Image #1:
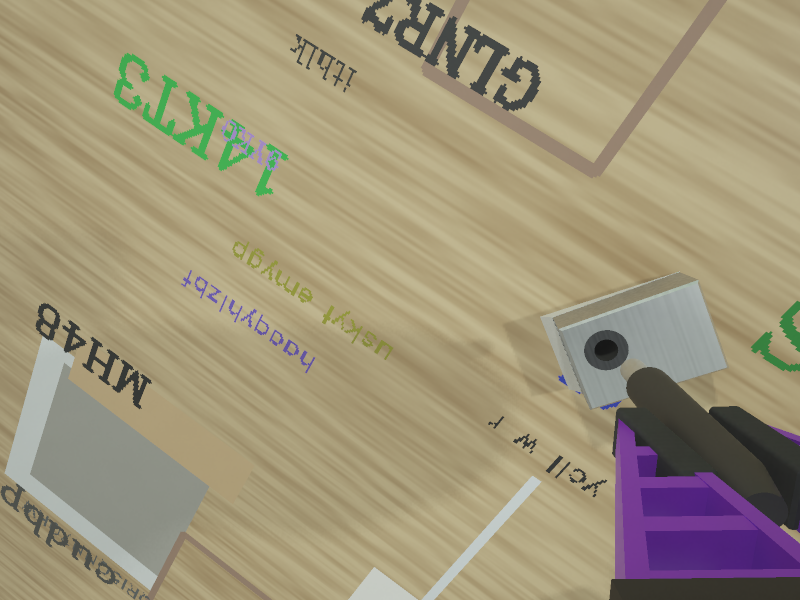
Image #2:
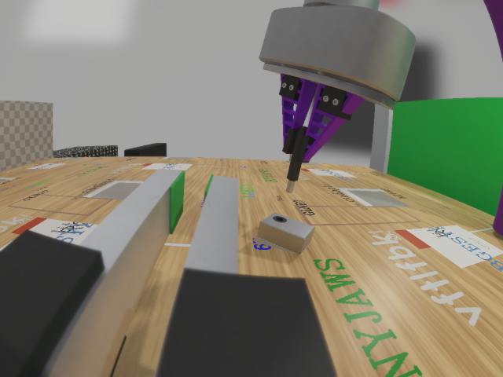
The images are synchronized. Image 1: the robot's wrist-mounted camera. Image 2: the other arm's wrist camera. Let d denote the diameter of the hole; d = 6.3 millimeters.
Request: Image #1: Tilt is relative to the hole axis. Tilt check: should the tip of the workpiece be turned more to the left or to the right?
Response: right

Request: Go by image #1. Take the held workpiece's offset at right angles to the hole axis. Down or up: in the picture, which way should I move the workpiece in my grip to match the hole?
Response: down

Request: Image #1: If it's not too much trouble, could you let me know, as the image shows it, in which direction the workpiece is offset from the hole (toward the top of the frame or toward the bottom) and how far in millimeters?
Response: Toward the top of the frame, 3.1 mm
